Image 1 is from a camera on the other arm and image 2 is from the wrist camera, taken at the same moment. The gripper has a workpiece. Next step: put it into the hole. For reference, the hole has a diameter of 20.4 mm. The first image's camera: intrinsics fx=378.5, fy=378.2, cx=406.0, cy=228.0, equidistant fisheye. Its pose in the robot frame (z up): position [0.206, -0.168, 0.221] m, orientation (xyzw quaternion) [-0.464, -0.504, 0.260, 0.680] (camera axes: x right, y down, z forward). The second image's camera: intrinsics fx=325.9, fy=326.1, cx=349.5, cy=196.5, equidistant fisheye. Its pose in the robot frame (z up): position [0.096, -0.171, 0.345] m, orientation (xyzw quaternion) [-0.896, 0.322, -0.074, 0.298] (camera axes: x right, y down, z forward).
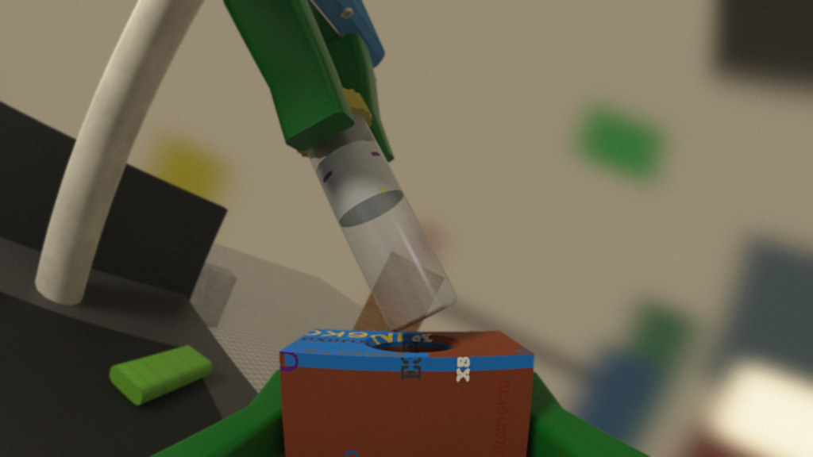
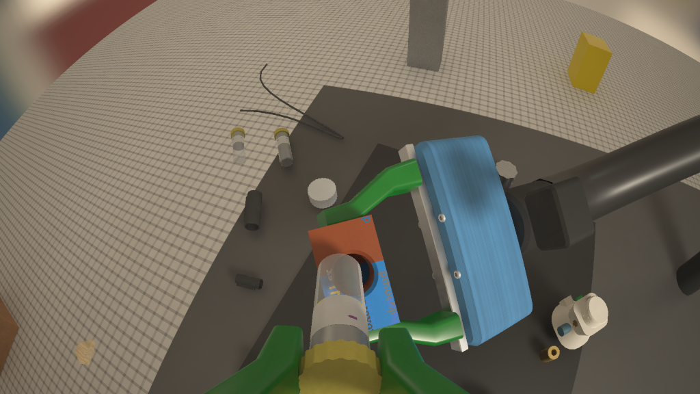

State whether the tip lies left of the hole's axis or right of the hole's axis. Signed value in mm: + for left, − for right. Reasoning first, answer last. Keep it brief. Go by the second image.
Tip at x=339, y=271, hole at x=353, y=275
Gap along the axis ≈ 5.5 mm
Pushed straight in, it lands at x=339, y=270
Its miss has a component of 13.6 px left
Scale that way ≈ 2.14 px/mm
Offset = 13.6 / 2.14 = 6.4 mm
Answer: +6.4

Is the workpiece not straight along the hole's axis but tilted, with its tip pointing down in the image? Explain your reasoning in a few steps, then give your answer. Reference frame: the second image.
Tip at x=339, y=271
50 mm back along its center line: x=339, y=349
If it were straight, that would be at x=337, y=279
The difference has a component of 73.8 px down in the image
At about 3.13 px/mm, that's 73.8 / 3.13 = 23.6 mm
Its rear end leans asin(23.6 / 50) = 28° that way, so its tip points up in the image
Answer: no

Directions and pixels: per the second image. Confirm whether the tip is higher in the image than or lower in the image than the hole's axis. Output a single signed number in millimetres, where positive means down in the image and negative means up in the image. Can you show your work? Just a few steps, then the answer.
Tip at x=339, y=271, hole at x=353, y=275
Gap along the axis ≈ 5.5 mm
Pushed straight in, it lands at x=339, y=270
Its miss has a component of 4.2 px up in the image
Scale that way ≈ 2.12 px/mm
Offset = 4.2 / 2.12 = 2.0 mm
Answer: -2.0
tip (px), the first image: x=426, y=317
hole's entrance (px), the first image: x=412, y=342
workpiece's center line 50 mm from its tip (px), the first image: x=345, y=156
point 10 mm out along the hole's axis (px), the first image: x=413, y=301
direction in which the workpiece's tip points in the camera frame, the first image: [0.45, 0.87, -0.20]
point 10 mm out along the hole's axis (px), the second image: x=353, y=276
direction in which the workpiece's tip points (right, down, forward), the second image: [-0.03, -0.31, 0.95]
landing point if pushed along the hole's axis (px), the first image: x=426, y=338

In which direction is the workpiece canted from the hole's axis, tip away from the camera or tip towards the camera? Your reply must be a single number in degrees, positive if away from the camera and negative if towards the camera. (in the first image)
-6

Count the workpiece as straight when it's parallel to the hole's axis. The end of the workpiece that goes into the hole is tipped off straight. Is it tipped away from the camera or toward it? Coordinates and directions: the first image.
toward

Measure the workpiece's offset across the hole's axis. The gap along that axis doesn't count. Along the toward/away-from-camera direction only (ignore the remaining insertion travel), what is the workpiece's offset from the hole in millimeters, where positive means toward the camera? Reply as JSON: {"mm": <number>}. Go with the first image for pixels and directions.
{"mm": -5.8}

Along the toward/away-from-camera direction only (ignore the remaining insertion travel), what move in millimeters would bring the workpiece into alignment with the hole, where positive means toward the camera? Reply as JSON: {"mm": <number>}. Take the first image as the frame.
{"mm": 5.8}
